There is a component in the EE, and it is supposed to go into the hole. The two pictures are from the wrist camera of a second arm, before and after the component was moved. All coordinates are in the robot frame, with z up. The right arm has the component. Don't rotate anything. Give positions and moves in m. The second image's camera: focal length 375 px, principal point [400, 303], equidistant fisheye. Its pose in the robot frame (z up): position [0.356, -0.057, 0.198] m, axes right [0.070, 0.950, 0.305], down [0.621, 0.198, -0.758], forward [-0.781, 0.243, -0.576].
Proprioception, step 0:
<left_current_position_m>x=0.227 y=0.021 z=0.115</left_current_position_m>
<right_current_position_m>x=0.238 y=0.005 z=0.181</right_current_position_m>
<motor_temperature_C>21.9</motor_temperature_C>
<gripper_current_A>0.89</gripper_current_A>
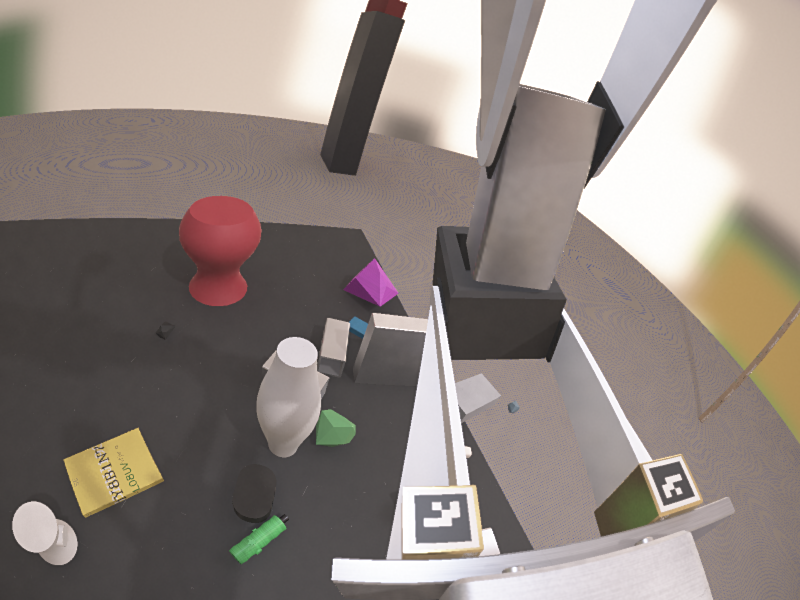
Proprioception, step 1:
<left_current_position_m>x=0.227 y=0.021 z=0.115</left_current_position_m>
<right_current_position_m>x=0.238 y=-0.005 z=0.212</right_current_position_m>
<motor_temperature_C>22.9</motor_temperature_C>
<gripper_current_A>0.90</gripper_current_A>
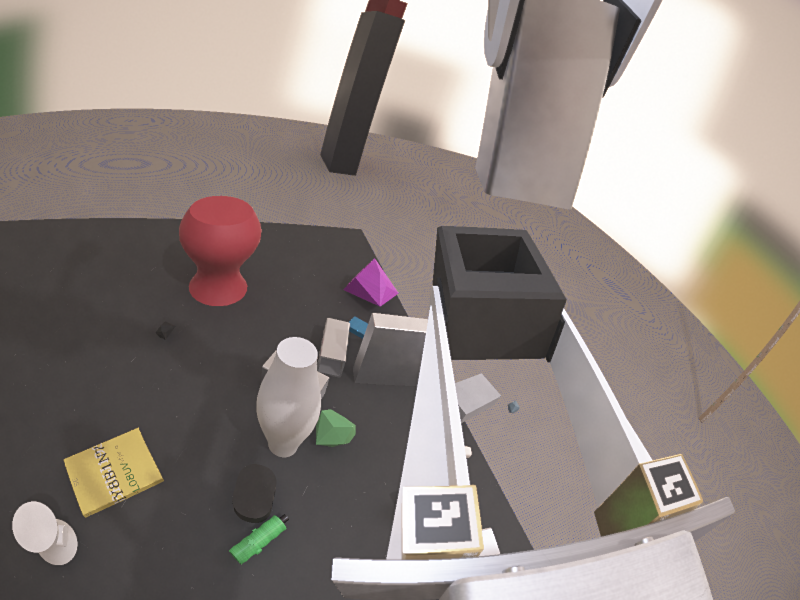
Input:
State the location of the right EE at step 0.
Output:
x=0.238 y=0.005 z=0.181
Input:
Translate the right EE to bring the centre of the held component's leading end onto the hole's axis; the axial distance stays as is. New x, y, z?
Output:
x=0.224 y=-0.004 z=0.212
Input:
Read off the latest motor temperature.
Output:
22.9 C
